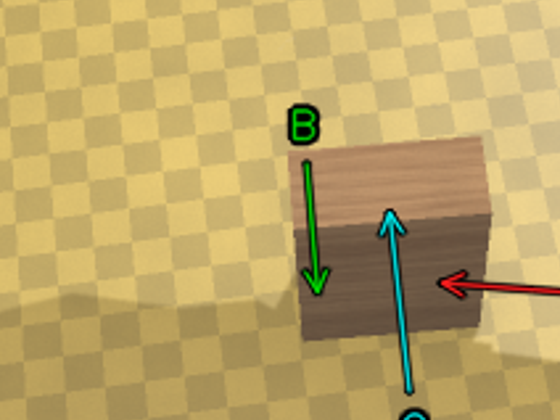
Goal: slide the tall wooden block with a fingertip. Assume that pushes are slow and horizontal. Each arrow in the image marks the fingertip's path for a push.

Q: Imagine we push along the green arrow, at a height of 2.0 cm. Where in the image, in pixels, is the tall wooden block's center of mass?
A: (387, 243)

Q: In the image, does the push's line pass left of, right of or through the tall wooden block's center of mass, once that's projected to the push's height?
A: Left of it

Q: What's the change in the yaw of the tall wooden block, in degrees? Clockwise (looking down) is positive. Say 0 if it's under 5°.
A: -38
